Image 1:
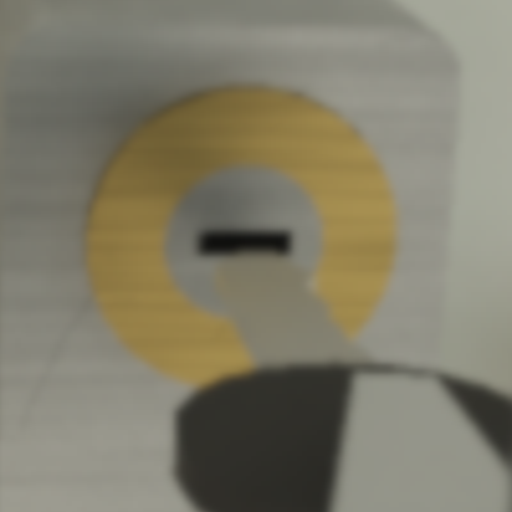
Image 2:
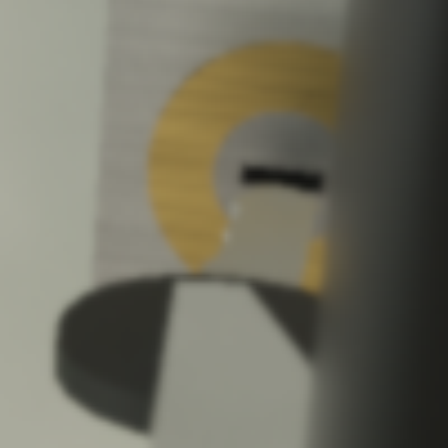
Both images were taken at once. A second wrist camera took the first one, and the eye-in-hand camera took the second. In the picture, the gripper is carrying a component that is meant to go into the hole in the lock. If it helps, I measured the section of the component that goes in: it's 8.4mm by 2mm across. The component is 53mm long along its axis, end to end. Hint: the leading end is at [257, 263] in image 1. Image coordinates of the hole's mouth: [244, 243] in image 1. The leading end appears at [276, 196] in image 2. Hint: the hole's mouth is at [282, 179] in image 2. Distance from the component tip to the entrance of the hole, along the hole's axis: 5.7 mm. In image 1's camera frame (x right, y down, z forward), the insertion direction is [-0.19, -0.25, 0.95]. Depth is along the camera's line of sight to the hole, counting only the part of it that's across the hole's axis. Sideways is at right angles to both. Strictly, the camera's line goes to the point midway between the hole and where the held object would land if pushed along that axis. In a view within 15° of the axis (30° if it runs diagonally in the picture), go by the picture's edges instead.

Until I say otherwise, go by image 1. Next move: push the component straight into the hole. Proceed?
Yes. It's lined up and straight, so guide it straight in.
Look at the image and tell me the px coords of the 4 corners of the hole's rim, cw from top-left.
[197, 231], [292, 231], [291, 254], [195, 255]
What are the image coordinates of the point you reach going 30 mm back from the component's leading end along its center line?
[334, 396]
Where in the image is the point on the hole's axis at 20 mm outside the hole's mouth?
[289, 321]
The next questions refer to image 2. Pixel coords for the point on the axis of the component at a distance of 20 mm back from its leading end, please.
[253, 265]
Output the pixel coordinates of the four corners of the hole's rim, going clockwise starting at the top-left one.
[241, 163], [326, 173], [324, 194], [239, 184]
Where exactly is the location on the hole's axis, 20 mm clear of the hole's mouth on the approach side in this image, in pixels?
[261, 244]
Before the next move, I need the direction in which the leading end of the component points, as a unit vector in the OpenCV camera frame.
[0.20, -0.23, 0.95]
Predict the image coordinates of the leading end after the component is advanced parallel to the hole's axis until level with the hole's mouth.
[282, 178]
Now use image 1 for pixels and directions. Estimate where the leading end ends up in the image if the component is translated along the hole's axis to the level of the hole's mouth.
[245, 243]
